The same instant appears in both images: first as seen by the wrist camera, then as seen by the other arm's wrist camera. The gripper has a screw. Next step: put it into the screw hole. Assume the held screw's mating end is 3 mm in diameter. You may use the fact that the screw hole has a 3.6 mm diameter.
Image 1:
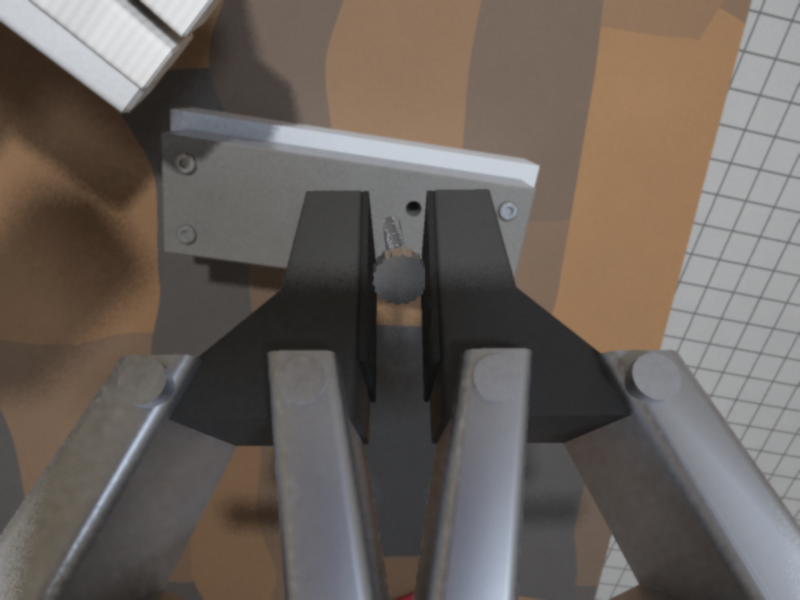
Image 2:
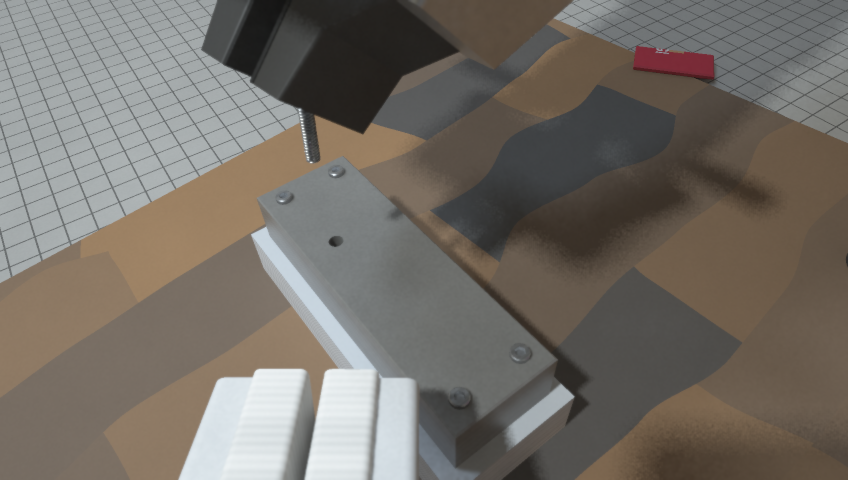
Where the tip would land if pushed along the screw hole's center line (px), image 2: x=336, y=261
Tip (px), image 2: x=313, y=159
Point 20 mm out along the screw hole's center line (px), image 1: x=417, y=230
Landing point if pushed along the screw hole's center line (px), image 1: x=391, y=191
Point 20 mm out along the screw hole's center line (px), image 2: x=322, y=180
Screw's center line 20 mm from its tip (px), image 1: x=399, y=272
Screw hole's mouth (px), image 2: x=336, y=241
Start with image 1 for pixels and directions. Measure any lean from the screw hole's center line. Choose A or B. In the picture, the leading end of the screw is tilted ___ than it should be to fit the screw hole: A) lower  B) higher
B
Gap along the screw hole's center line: 31.3 mm
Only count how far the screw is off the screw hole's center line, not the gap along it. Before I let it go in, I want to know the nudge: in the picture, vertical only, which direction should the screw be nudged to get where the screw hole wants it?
Down
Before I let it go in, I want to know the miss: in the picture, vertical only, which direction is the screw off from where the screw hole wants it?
Up
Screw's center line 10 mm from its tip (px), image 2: x=306, y=114
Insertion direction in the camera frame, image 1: [-0.02, -0.37, 0.93]
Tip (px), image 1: x=391, y=223
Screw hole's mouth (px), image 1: x=413, y=208
